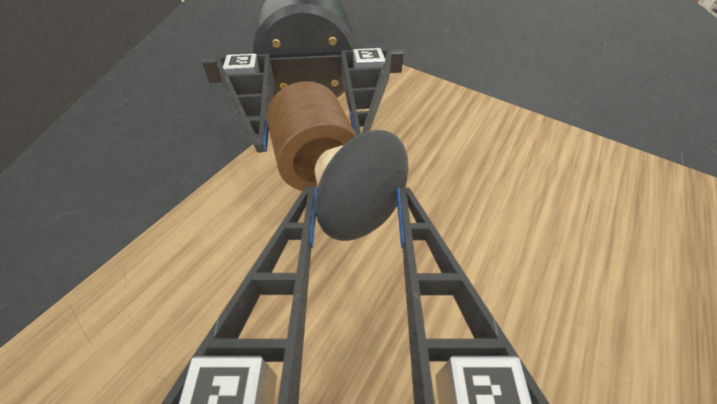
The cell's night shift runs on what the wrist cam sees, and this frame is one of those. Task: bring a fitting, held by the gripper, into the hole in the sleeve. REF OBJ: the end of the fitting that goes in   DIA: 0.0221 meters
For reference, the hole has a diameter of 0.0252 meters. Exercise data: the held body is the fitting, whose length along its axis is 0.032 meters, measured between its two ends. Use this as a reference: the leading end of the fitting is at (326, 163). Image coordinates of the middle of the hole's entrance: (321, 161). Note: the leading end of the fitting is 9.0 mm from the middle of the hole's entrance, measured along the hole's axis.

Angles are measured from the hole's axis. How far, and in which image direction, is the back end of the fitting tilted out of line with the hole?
30° to the right

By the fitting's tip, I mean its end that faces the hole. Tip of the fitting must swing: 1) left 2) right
2

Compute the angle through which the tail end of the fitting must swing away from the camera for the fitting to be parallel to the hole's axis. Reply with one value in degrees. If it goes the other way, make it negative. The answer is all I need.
-8

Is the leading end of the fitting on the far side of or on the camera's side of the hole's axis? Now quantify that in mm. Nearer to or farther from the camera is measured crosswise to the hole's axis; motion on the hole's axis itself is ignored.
5.7 mm to the camera's side

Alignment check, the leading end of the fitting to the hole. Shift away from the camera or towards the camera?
Away

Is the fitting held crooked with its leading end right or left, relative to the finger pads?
Left

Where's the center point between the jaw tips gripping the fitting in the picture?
(357, 190)

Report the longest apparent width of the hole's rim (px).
57

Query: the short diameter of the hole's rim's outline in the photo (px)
43

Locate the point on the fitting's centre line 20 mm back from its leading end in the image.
(362, 186)

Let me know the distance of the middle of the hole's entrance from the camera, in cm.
15.2 cm

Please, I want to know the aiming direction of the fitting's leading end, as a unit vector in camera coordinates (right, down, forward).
[-0.75, -0.49, 0.43]

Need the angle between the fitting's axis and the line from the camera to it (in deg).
56

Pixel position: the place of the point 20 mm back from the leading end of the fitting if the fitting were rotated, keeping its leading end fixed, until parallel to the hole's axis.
(339, 197)

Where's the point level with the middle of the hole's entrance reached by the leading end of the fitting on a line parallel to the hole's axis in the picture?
(321, 150)
